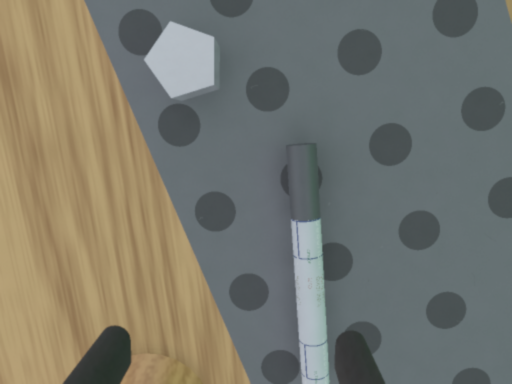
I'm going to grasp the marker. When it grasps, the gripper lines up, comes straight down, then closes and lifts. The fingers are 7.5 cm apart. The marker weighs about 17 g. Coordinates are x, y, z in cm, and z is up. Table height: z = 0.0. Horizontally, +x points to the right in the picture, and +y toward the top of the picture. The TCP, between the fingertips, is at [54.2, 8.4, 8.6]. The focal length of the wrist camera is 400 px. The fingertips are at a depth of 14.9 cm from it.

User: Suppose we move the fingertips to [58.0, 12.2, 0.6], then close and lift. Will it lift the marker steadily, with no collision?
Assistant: Yes.

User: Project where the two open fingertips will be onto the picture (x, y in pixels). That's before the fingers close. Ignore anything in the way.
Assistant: [243, 203] and [379, 205]

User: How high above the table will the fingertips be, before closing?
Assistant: 0.6 cm
